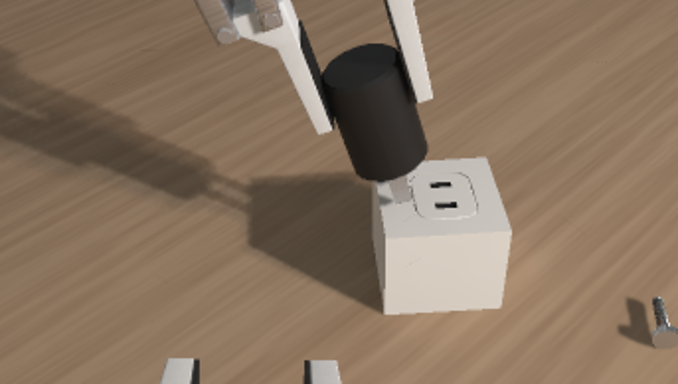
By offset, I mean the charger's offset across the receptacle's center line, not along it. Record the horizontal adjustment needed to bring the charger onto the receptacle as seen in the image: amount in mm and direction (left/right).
15.1 mm right

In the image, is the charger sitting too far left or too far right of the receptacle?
Left

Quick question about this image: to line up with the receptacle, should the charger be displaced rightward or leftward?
It should be displaced rightward.

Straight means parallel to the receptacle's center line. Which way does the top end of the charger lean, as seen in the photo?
Left

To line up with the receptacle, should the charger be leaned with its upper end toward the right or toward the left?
Its upper end should be leaned toward the right.

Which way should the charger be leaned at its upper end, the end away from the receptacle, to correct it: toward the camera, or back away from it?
Back away from it

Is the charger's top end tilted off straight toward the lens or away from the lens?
Toward the lens, 3 degrees.

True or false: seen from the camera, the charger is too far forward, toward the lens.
True

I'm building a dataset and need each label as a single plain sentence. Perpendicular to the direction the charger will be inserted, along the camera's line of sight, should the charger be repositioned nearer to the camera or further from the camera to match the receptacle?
It should be repositioned further from the camera.

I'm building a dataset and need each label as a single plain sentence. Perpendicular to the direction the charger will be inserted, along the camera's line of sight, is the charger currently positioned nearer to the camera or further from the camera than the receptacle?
It is positioned nearer to the camera.
